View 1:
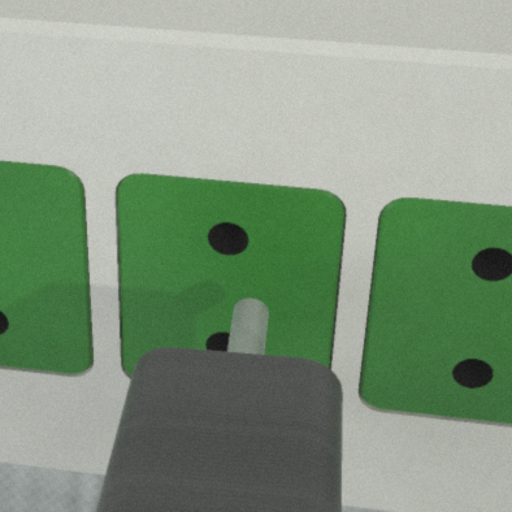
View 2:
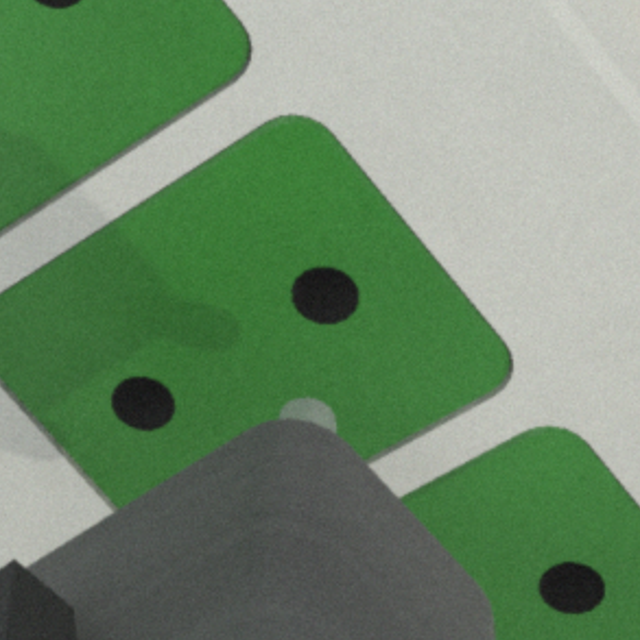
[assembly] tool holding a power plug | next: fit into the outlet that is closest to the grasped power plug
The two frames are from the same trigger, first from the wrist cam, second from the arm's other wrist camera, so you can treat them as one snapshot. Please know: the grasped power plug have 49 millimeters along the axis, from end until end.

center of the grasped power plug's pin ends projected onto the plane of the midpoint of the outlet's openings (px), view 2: (223, 411)
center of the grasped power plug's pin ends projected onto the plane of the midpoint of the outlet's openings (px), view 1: (256, 321)
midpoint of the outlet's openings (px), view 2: (232, 350)
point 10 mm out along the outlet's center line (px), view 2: (220, 428)
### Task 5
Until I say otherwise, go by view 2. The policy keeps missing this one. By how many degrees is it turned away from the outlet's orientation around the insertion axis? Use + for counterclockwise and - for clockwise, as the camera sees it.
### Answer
2.1°
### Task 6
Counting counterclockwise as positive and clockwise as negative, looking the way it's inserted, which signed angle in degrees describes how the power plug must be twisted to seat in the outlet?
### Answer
-2.1°
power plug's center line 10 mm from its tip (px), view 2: (200, 565)
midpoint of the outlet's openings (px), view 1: (226, 294)
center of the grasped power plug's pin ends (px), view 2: (213, 475)
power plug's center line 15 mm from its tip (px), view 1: (239, 459)
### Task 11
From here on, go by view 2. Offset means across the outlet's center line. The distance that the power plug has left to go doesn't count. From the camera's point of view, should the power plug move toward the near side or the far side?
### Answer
Toward the near side.
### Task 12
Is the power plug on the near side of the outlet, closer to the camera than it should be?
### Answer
No
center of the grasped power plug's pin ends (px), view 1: (251, 364)
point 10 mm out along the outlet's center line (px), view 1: (217, 347)
